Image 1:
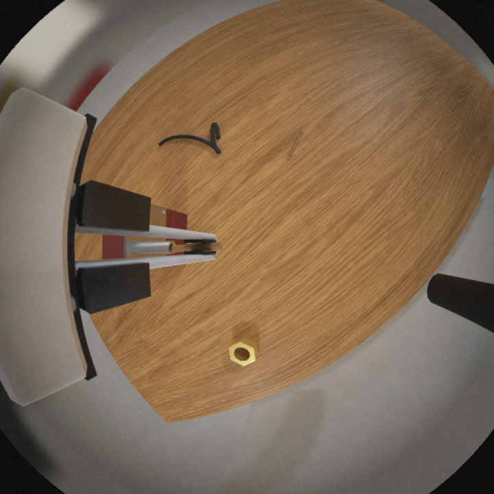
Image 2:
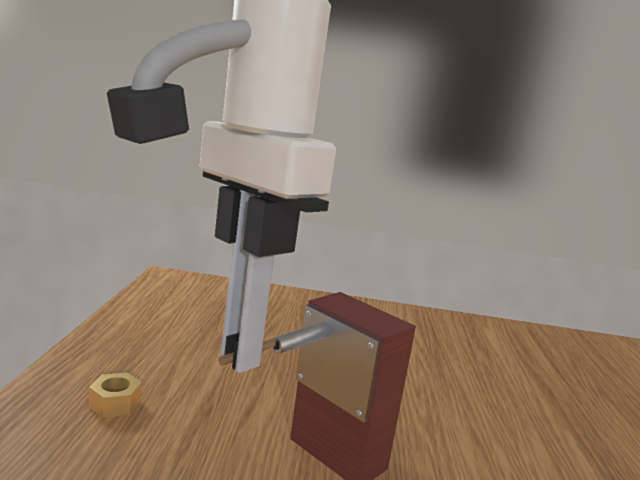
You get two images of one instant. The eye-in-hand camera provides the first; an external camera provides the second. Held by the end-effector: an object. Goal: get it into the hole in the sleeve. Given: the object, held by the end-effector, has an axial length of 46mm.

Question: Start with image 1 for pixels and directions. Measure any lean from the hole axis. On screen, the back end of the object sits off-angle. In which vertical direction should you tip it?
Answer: Down
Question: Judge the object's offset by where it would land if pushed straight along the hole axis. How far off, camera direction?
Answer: 2.8 mm too close to the camera.
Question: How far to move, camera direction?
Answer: 2.8 mm away from the camera.
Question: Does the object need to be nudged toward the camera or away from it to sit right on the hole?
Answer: Away from it
